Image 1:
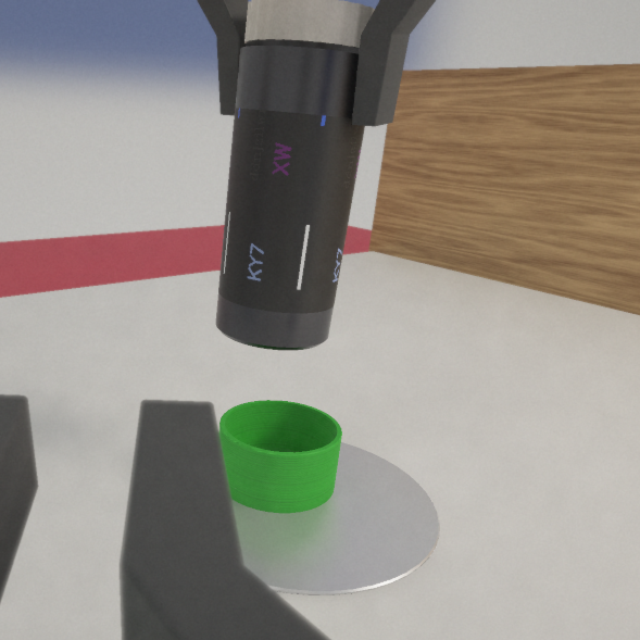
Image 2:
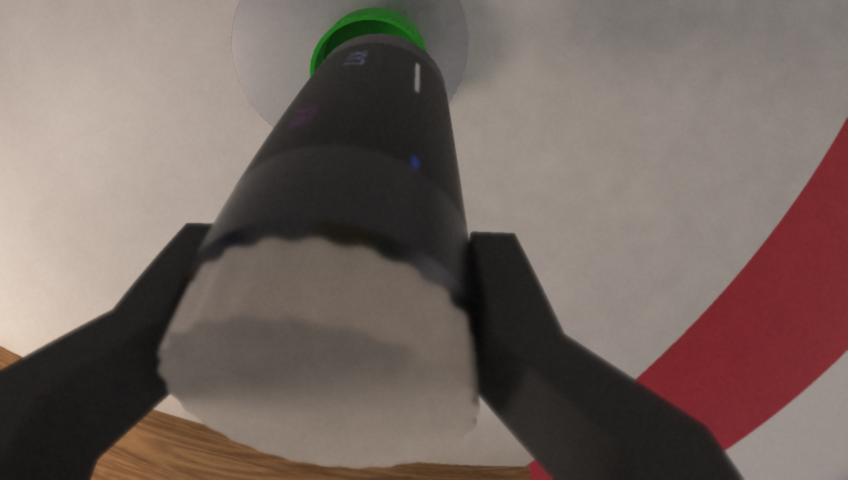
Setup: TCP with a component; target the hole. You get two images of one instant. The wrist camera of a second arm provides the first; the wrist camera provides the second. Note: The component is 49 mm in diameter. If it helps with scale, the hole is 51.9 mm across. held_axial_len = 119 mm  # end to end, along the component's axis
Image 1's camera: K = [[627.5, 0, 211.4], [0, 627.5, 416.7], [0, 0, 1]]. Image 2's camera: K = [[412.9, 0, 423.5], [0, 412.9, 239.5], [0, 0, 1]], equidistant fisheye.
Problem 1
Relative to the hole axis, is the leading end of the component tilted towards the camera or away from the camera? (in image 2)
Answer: towards
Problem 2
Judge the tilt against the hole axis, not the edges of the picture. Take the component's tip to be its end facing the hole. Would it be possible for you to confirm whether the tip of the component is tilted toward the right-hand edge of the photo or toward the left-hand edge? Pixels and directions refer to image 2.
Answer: It is tilted toward the right-hand edge.
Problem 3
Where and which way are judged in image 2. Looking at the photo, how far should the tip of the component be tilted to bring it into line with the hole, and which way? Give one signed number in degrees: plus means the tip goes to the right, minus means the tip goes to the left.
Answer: -2°
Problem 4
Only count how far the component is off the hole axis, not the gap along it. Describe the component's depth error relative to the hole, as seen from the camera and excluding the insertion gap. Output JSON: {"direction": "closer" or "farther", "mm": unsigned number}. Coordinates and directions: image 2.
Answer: {"direction": "closer", "mm": 4.8}
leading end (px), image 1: x=271, y=332
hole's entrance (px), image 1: x=280, y=424
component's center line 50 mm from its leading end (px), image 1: x=287, y=212
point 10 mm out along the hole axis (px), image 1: x=282, y=405
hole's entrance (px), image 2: x=369, y=73
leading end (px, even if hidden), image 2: x=379, y=97
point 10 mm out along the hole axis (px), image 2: x=367, y=79
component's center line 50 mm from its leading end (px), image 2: x=362, y=164
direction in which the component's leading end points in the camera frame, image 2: [-0.01, -0.65, 0.76]
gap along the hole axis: 0.0437 m
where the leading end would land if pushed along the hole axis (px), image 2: x=384, y=67
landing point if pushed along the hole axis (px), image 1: x=263, y=422
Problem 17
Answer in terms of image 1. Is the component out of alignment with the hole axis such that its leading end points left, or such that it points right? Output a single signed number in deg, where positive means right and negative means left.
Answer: -3
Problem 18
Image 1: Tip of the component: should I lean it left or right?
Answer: Right.
